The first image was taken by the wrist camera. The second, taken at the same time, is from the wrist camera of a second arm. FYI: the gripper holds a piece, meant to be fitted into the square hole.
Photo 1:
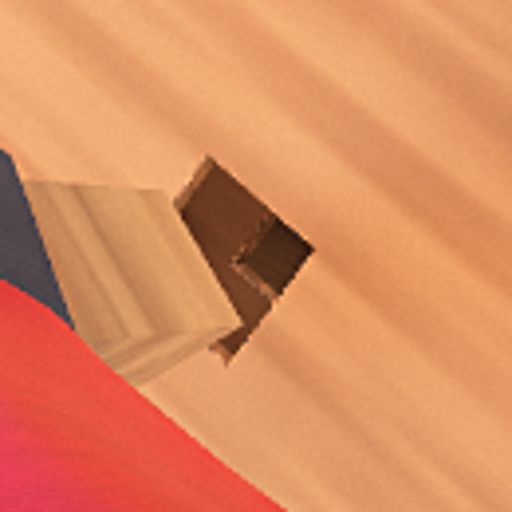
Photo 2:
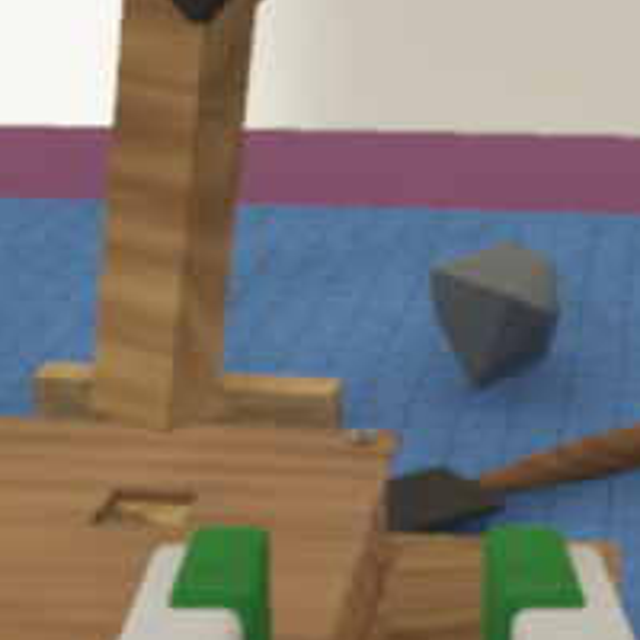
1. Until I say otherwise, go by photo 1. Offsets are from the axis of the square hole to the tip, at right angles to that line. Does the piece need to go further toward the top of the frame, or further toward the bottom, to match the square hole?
Further toward the top
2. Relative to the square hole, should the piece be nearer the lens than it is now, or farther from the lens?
Farther
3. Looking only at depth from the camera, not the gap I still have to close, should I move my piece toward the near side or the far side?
Toward the far side.
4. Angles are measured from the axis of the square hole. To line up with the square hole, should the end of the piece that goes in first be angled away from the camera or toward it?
toward
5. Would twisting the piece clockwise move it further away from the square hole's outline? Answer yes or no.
Yes
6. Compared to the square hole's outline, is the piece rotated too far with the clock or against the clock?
with
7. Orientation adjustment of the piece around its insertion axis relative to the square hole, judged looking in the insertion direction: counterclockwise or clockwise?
counterclockwise
